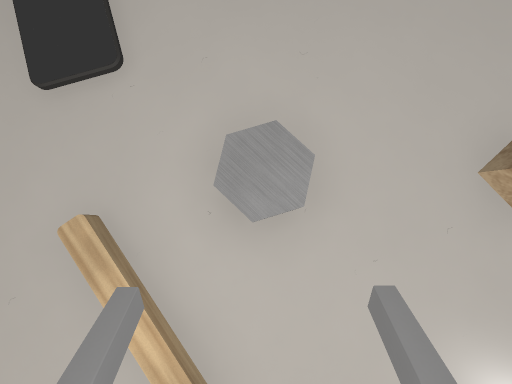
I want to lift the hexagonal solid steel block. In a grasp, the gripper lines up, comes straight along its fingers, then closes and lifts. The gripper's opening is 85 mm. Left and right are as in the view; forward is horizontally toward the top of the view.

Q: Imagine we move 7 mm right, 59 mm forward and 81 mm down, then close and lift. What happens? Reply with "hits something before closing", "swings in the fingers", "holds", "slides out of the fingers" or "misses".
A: holds
